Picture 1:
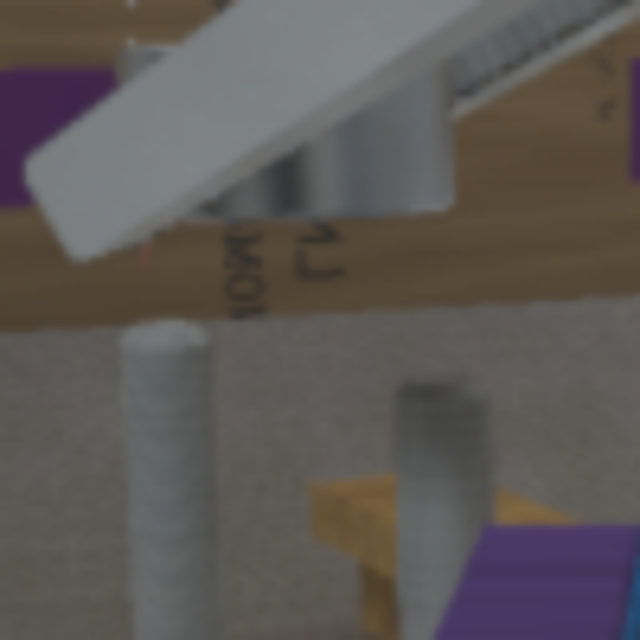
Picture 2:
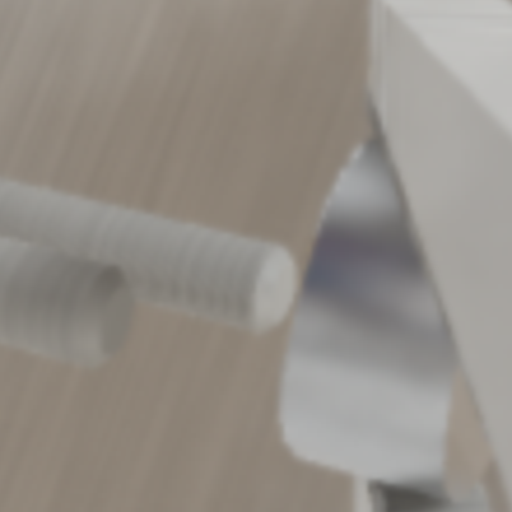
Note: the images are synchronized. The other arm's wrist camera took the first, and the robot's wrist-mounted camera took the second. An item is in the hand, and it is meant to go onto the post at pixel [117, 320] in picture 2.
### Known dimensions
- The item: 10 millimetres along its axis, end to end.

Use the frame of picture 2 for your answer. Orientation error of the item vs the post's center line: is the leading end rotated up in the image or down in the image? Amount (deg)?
0.8° up
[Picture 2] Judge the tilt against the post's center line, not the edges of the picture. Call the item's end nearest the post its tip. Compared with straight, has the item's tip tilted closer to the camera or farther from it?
Closer to the camera.
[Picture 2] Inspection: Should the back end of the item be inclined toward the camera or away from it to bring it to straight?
The back end should be inclined 2.9° toward the camera.
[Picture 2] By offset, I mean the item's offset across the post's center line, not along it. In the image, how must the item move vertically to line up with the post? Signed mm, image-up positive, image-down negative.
-5.0 mm
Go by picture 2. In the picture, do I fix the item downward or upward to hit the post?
Fix it downward in the picture.
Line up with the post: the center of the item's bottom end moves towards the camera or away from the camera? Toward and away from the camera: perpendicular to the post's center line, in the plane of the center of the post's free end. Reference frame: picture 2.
Towards
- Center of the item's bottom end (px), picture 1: x=292, y=207
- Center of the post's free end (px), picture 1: x=443, y=377
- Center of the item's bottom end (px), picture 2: x=343, y=295
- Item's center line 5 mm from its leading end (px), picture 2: x=419, y=315
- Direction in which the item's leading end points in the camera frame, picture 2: [-0.90, -0.26, 0.36]
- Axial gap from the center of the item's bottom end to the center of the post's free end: 10.4 mm
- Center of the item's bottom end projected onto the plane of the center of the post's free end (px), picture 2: x=194, y=257
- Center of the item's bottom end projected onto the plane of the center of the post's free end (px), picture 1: x=297, y=364
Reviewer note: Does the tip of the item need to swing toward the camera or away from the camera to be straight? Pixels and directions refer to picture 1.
The tip needs to swing 2.9° away from the camera.
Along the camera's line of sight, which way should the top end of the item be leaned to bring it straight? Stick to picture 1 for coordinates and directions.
Toward the camera
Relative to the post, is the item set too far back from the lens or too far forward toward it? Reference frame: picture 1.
Too far back from the lens, 5.2 mm.
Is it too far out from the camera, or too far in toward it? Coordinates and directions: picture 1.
Too far out from the camera, 5.2 mm.
